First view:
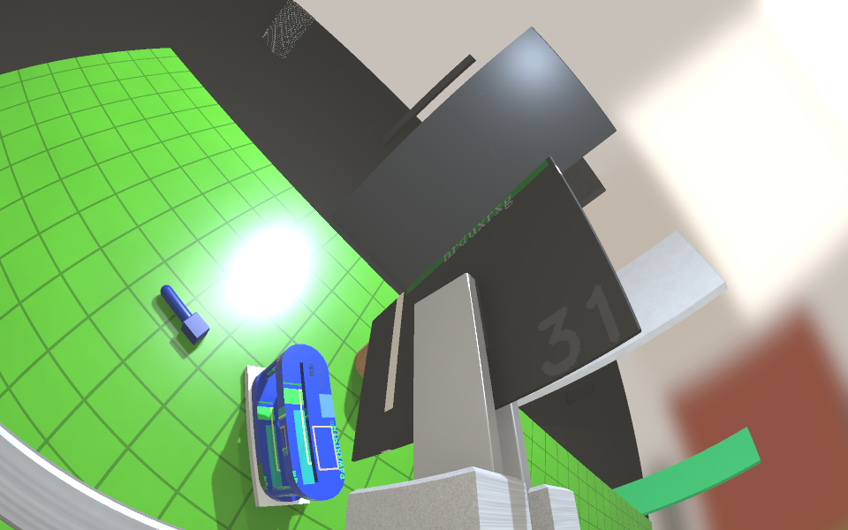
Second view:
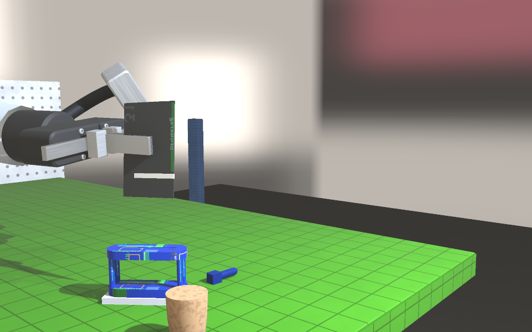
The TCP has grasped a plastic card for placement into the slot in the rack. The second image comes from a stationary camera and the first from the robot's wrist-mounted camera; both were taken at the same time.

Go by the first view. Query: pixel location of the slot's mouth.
(307, 420)
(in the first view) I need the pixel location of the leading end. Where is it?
(363, 384)
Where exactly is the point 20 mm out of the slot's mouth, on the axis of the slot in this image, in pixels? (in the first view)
(330, 409)
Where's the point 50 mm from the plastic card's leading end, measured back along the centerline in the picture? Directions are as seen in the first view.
(464, 312)
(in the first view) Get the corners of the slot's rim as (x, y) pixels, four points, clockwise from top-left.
(299, 363), (302, 364), (318, 480), (314, 480)
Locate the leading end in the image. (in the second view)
(148, 197)
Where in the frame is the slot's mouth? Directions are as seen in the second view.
(146, 247)
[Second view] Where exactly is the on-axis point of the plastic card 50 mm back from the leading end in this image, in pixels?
(148, 141)
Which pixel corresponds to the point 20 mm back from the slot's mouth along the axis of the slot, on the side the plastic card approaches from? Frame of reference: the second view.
(146, 225)
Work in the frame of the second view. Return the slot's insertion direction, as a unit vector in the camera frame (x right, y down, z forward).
[0.00, 0.99, 0.12]
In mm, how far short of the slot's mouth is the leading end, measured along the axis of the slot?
45.5 mm
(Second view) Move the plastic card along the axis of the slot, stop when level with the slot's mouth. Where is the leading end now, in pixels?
(149, 246)
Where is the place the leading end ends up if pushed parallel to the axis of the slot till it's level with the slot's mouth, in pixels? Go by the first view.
(302, 415)
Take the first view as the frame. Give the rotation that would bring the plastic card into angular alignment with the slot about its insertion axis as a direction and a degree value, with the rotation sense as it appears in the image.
anticlockwise 19.4 deg
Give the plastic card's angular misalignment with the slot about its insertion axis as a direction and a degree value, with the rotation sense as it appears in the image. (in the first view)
clockwise 19.4 deg
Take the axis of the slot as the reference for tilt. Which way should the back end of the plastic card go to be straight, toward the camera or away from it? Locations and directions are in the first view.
Away from the camera, by 6.5°.
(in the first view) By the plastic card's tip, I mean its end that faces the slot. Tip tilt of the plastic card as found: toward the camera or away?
As found, the tip is tilted 6.5° away from the camera.
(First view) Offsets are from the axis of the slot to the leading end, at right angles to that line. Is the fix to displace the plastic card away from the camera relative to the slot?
Yes
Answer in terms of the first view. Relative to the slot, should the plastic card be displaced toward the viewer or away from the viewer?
Away from the viewer
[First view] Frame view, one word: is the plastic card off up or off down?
up
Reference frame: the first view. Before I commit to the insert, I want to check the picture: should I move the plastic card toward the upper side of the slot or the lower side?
Move it toward the lower side in the picture.
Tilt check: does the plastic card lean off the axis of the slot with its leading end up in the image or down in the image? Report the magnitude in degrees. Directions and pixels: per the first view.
down, 3.3 degrees
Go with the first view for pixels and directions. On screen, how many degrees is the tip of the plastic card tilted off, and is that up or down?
3.3°, down
